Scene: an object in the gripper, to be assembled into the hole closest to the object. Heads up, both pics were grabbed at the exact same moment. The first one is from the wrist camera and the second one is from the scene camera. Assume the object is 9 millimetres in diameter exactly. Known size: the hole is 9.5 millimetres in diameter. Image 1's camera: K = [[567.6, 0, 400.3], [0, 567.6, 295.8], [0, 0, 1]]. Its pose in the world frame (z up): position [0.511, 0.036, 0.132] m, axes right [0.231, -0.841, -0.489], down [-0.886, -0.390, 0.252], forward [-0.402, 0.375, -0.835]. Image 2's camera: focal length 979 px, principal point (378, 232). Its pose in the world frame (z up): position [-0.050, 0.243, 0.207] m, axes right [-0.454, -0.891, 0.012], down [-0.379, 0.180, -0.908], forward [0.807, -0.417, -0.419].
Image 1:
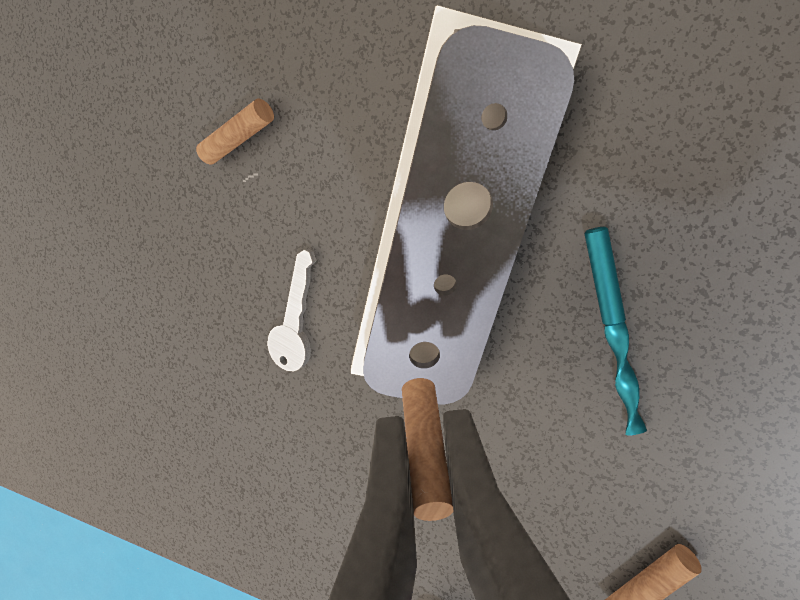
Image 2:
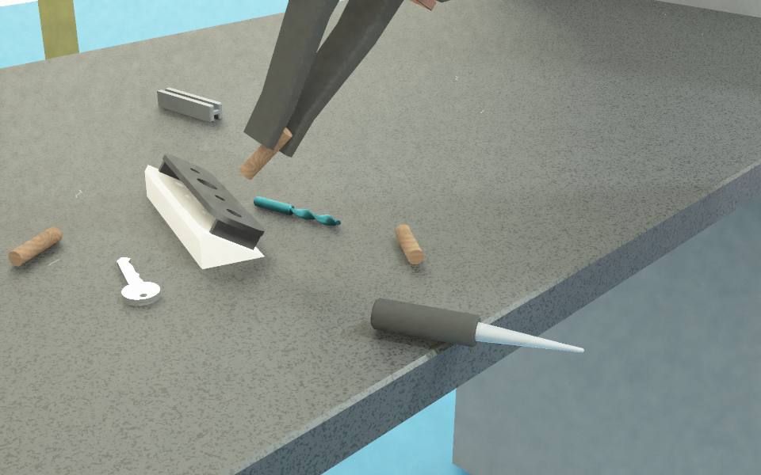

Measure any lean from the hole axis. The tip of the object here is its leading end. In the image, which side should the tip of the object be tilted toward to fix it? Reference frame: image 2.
Right

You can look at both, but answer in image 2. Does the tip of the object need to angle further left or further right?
Further right

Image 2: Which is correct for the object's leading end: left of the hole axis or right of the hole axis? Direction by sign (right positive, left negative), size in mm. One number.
-4.5

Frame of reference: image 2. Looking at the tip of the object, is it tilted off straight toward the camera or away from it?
Away

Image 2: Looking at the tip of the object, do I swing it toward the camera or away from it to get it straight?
Toward

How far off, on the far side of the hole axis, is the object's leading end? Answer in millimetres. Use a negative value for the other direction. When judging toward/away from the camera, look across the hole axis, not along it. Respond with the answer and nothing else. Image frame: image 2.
0.3

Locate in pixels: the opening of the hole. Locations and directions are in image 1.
(424, 355)

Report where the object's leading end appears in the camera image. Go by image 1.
(418, 388)

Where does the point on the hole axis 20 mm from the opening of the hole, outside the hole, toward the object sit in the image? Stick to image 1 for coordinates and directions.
(429, 393)

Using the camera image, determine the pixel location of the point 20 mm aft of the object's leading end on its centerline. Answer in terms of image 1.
(426, 455)

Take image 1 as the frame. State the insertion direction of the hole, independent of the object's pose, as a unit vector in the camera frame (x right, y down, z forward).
[-0.03, -0.42, 0.91]

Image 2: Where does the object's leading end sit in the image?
(245, 173)

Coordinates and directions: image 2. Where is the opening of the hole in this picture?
(233, 213)

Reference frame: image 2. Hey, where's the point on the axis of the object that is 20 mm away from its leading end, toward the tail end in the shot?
(269, 148)

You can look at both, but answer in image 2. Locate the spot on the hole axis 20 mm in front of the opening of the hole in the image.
(250, 181)

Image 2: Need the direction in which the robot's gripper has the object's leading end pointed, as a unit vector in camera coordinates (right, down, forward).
[-0.68, 0.66, 0.30]

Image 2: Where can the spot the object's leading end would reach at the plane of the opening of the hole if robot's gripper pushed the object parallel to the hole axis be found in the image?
(226, 209)

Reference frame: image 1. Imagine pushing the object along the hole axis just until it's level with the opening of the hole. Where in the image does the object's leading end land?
(414, 346)

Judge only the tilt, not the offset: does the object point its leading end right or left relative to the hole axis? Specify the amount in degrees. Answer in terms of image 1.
0.7 degrees left
